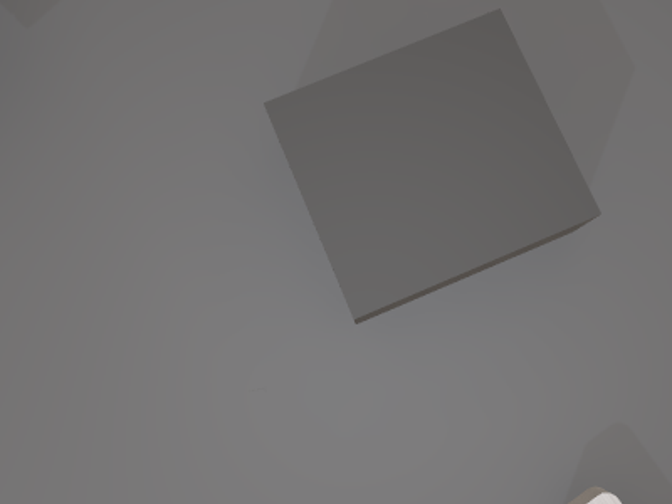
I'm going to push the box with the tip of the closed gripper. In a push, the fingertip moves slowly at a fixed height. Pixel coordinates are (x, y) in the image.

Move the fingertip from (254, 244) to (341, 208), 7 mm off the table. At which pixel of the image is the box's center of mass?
(426, 170)

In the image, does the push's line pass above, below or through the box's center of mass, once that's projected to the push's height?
Through it

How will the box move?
It slides along with almost no turn.
